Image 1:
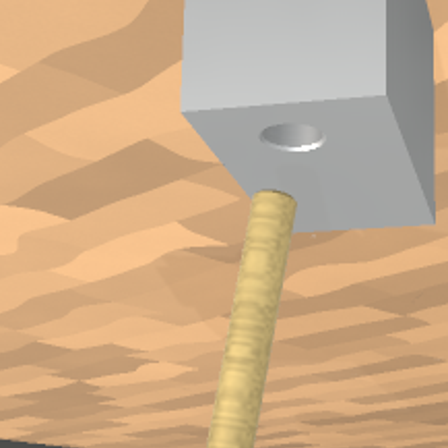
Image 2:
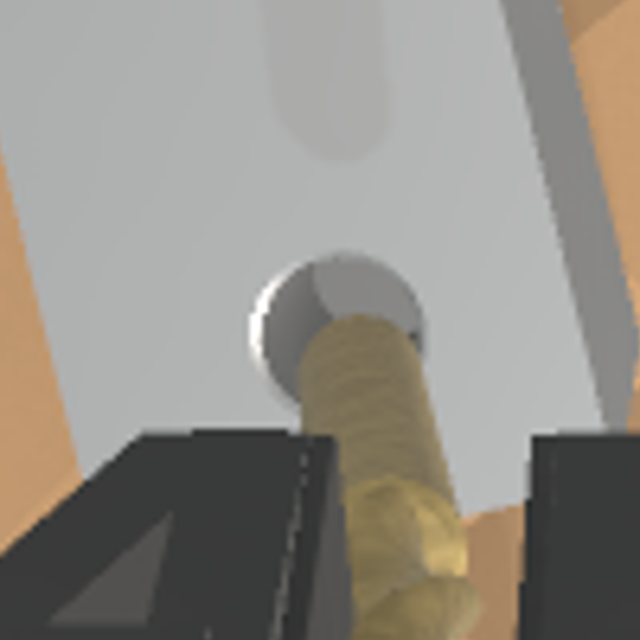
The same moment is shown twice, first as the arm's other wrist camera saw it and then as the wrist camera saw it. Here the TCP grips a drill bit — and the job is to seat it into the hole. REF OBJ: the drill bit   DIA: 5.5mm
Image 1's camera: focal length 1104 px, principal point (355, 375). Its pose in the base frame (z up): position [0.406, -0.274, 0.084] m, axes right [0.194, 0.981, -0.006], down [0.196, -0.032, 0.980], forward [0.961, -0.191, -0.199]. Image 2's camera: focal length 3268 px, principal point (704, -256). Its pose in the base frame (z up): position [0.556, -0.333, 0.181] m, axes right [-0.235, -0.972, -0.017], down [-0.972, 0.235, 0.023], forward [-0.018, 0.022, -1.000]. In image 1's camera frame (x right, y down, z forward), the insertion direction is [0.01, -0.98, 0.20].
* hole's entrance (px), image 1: (292, 137)
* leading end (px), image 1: (275, 196)
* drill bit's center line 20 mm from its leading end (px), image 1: (247, 354)
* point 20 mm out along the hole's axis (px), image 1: (289, 294)
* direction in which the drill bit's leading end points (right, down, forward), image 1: [0.16, -0.97, 0.18]
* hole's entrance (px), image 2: (338, 338)
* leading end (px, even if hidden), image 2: (359, 373)
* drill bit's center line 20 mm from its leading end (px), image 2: (375, 474)
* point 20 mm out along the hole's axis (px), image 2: (276, 438)
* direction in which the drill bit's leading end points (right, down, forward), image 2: [-0.14, 0.00, 0.99]
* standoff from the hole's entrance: 8 mm
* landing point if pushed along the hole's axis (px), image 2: (379, 338)
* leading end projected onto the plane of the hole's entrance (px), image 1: (277, 137)
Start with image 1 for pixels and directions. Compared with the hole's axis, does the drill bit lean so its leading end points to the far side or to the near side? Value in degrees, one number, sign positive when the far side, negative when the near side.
-1
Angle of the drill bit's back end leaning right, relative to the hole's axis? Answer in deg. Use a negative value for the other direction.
-9
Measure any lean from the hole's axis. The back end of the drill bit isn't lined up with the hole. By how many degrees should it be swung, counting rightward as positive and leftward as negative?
+9°
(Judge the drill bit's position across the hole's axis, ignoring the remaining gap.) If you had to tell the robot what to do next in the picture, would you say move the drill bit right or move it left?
I'd say move it right.
